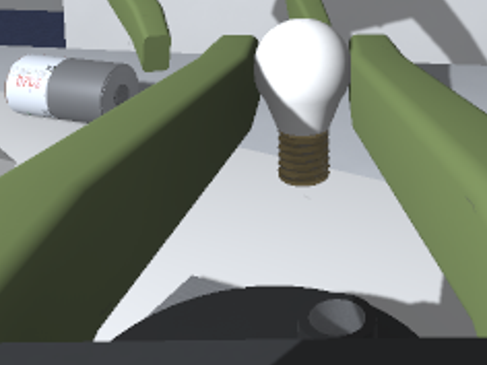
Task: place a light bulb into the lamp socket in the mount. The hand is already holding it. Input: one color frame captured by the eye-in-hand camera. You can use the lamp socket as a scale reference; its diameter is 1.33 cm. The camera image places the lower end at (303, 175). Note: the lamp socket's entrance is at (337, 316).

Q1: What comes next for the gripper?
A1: Move the light bulb 7.5 mm right and 2.3 mm closer to the camera. Then slide it straight in.

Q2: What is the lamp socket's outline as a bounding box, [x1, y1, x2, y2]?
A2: [308, 299, 365, 335]

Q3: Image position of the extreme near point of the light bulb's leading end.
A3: (303, 187)

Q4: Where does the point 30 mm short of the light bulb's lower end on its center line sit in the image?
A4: (302, 48)

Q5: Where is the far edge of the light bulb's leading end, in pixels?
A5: (304, 165)

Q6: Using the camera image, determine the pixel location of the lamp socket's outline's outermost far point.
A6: (336, 299)

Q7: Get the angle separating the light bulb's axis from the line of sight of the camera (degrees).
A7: 65.2°

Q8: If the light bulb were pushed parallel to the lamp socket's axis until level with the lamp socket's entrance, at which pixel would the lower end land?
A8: (305, 311)

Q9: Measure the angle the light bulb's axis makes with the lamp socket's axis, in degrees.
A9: 0.0°
